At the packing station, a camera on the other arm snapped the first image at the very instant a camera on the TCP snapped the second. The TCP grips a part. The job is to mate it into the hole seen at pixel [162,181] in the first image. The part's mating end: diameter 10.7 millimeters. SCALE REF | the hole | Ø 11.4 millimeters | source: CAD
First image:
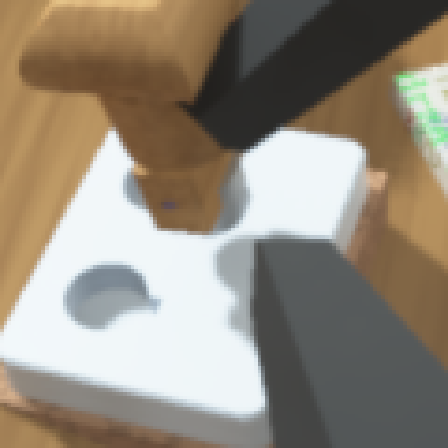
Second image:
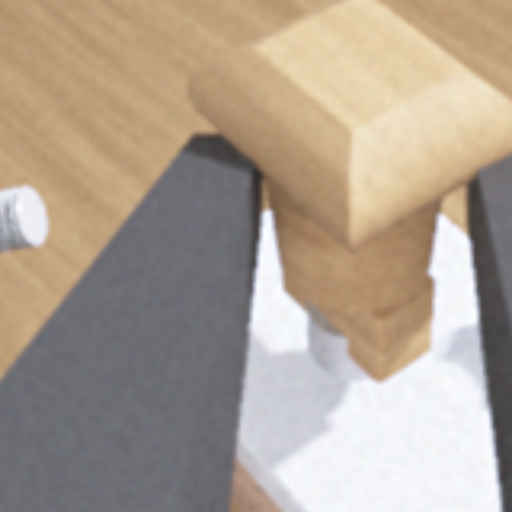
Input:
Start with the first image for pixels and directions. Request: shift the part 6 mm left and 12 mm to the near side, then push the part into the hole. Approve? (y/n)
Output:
No. That move goes the wrong way. Tilt the part's back end 6.6° right, pivoting on its tip. Shift the part 6 mm left and 12 mm to the far side. Then slide it straight in.
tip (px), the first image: (213, 210)
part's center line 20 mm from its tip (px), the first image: (175, 101)
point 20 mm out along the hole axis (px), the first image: (140, 75)
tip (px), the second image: (355, 348)
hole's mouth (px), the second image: (479, 366)
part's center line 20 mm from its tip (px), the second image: (355, 225)
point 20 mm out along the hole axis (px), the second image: (483, 264)
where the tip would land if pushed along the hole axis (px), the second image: (358, 375)
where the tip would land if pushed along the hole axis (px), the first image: (218, 239)
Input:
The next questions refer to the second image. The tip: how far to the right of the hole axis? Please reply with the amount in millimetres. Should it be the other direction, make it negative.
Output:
-14
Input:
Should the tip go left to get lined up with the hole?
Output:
no
